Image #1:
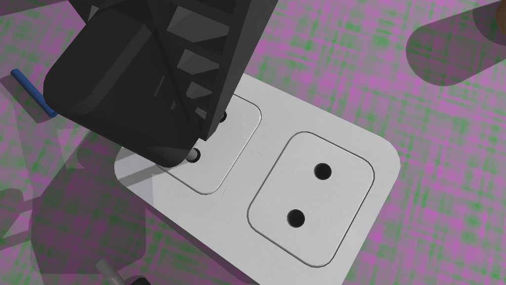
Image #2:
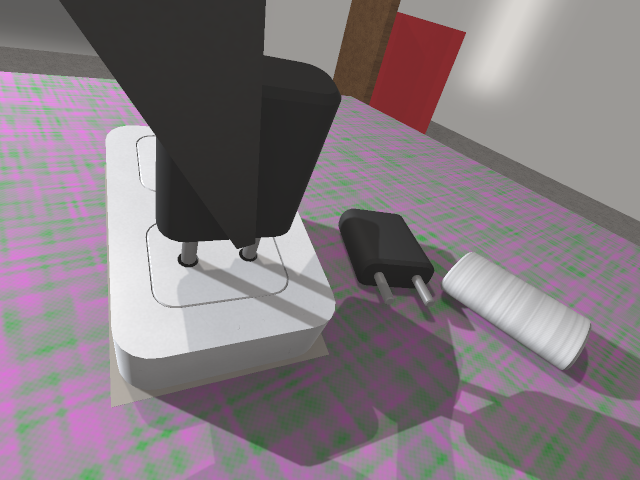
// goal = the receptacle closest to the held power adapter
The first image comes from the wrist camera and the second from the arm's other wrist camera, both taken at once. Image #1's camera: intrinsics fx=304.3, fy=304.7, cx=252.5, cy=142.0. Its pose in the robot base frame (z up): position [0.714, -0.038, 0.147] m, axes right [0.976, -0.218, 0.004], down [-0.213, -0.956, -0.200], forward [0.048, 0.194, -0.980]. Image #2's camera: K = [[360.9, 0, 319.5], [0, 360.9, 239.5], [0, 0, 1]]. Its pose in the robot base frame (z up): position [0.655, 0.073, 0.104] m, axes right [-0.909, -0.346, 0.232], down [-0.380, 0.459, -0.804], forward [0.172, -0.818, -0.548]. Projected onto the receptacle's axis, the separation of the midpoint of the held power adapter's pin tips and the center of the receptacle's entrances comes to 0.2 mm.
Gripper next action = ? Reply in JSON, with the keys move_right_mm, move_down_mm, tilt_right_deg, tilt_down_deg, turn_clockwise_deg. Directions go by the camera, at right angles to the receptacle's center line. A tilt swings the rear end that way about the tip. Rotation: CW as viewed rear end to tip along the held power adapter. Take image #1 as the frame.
{"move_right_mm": 0.2, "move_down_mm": 0.1, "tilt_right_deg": 0, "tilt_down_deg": 0, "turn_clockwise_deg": 0}
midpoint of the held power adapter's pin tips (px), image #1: (205, 135)
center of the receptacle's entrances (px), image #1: (206, 135)
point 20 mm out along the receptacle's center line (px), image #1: (186, 115)
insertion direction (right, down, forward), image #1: [0.19, 0.31, 0.93]
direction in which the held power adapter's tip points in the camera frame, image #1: [0.20, 0.31, 0.93]
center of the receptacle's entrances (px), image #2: (219, 256)
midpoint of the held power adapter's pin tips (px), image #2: (219, 256)
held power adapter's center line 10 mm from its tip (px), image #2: (223, 236)
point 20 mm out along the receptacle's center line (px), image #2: (228, 213)
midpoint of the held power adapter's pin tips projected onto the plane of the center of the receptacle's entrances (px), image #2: (219, 257)
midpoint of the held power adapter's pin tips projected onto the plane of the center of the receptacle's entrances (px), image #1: (206, 135)
